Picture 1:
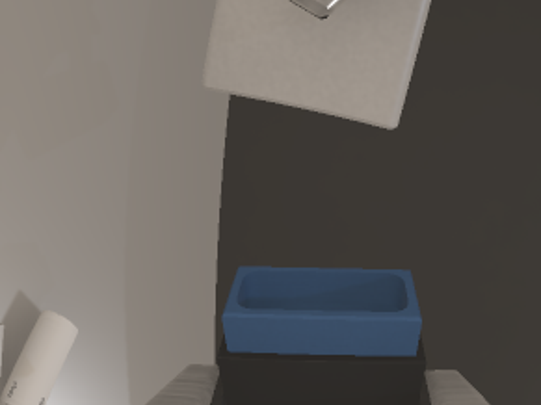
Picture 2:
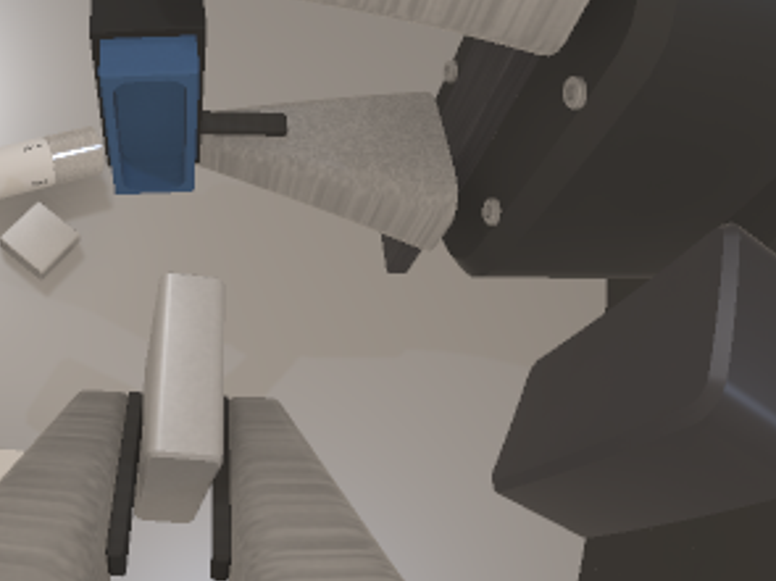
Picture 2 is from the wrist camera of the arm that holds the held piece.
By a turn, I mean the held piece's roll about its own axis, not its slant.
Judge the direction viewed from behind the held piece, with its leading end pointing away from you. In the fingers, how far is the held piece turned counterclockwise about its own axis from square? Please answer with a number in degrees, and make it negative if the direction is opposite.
-6.9
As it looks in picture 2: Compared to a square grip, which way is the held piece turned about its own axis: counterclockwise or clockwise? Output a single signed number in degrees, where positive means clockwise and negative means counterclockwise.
6.9
